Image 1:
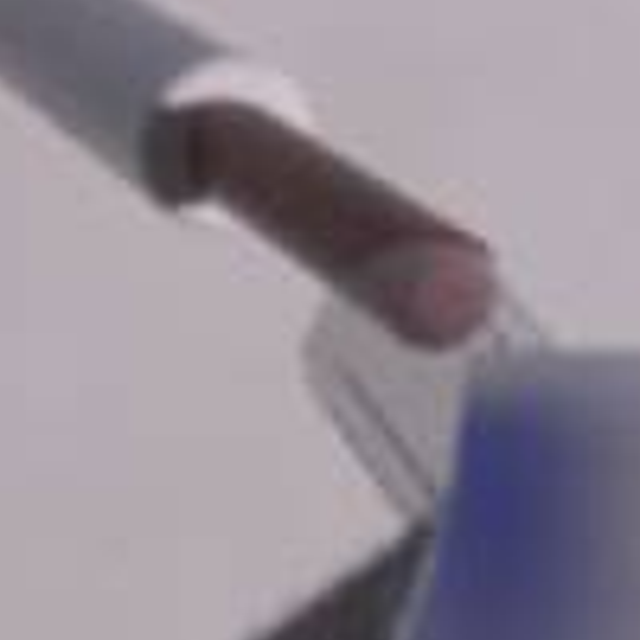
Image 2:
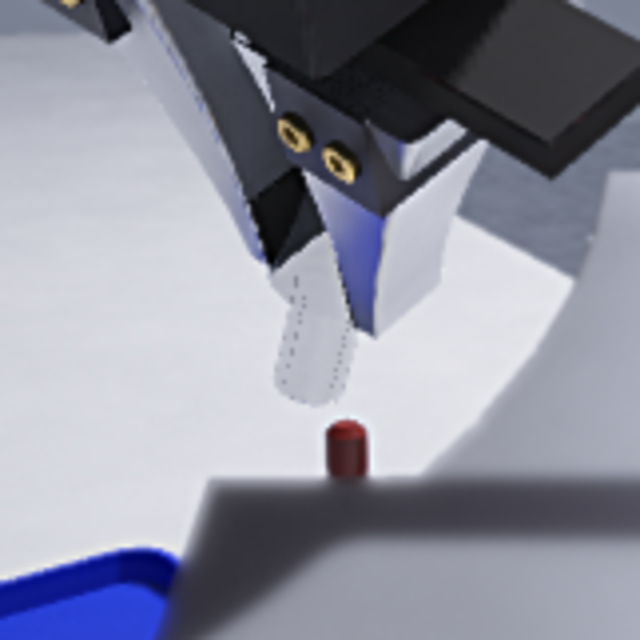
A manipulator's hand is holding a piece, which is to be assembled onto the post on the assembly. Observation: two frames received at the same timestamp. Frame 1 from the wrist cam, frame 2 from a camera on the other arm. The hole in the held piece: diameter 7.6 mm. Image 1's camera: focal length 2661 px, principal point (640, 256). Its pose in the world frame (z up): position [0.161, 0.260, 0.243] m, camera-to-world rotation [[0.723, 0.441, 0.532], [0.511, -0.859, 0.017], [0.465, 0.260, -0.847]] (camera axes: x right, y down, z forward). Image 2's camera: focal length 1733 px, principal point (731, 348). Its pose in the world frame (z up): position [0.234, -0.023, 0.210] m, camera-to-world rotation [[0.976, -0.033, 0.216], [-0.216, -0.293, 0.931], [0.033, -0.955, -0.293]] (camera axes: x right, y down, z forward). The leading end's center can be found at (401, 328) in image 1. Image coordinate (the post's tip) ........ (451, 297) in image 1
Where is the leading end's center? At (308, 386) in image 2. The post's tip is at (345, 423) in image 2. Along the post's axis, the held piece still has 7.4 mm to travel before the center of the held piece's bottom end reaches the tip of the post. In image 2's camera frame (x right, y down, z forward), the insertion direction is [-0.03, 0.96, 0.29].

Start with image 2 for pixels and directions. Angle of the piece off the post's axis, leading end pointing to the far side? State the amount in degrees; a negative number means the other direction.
14
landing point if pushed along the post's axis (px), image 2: (310, 429)
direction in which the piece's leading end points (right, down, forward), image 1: [-0.50, -0.54, 0.68]
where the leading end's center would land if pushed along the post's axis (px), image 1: (348, 290)
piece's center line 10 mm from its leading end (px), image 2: (321, 334)

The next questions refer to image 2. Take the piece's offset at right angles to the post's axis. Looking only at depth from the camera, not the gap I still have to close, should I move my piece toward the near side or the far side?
Toward the far side.

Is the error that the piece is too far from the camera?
No

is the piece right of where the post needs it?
no

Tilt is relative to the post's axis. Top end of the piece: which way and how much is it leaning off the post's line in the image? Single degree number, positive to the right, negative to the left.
14°

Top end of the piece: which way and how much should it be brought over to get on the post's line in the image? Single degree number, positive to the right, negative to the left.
-14°
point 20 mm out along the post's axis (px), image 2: (341, 306)
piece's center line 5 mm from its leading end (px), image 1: (443, 383)
